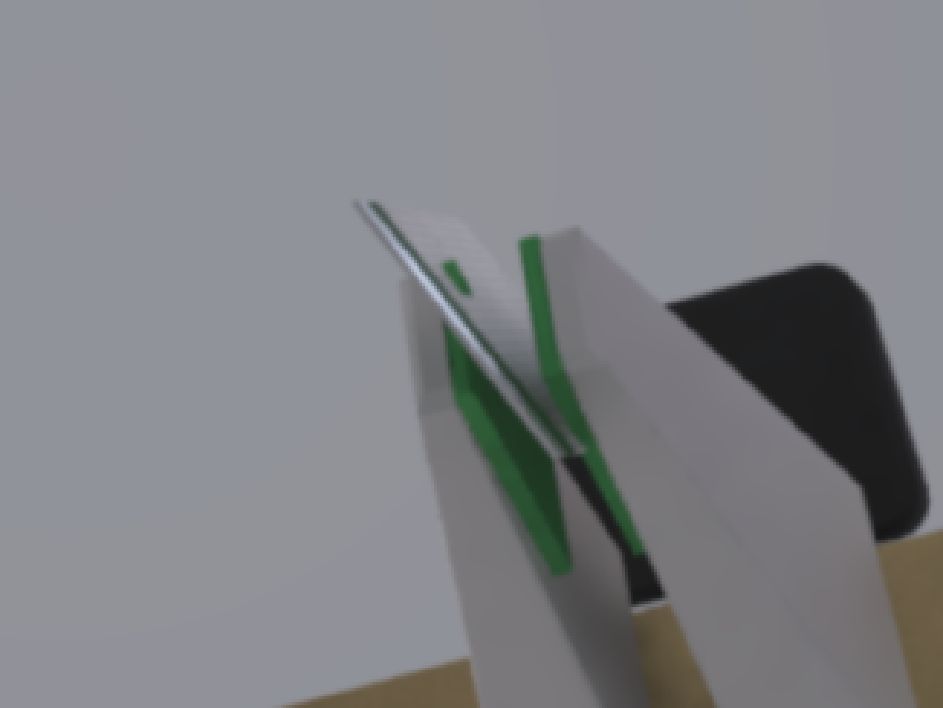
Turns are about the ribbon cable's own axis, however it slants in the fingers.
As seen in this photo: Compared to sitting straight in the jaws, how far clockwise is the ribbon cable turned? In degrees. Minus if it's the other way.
-22

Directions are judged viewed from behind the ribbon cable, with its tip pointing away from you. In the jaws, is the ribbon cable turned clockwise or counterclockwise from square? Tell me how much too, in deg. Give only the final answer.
Clockwise, 22°

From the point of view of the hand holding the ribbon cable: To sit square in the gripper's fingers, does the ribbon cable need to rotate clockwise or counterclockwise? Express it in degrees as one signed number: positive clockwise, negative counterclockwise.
-22

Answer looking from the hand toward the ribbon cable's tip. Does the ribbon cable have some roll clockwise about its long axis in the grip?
Yes
